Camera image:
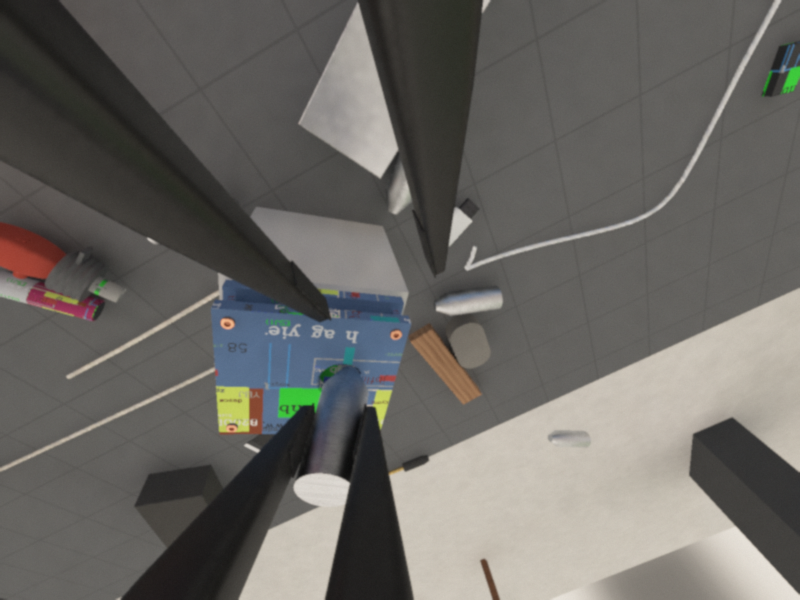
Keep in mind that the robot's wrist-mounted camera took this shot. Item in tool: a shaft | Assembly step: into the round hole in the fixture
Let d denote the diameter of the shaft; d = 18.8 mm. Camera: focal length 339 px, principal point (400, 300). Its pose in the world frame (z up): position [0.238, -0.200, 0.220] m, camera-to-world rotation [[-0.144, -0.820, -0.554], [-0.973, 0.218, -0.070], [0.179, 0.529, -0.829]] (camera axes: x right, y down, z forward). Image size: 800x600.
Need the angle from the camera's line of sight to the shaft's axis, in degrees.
45 degrees
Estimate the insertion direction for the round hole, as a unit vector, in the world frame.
[0.00, 0.00, -1.00]
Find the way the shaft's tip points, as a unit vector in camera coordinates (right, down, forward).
[0.03, -0.53, 0.84]
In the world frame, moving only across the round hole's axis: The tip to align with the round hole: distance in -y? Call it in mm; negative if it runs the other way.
-5.1
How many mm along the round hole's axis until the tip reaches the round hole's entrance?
1.0 mm
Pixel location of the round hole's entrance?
(340, 381)
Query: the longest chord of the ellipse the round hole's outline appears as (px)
44 px
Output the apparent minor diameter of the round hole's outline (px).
31 px
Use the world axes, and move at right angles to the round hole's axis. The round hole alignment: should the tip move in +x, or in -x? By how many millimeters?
-x, 4.9 mm
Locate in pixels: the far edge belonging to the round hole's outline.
(341, 396)
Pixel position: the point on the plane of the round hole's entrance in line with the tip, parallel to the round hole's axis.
(349, 370)
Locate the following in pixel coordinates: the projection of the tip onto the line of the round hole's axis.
(340, 383)
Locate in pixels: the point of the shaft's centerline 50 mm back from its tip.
(325, 488)
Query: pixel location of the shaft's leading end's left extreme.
(340, 372)
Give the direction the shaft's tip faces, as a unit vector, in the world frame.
[-0.03, -0.20, -0.98]
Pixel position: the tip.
(349, 372)
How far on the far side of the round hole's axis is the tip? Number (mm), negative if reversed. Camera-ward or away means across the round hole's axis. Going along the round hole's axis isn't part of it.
-5.8
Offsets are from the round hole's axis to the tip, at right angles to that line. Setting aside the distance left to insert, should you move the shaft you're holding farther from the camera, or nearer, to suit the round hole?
Farther
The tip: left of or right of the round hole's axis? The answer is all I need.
Right
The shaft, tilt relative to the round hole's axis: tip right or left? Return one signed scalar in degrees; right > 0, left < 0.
12
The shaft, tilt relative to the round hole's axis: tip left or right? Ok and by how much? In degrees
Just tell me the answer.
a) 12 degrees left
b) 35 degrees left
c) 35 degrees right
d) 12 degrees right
d
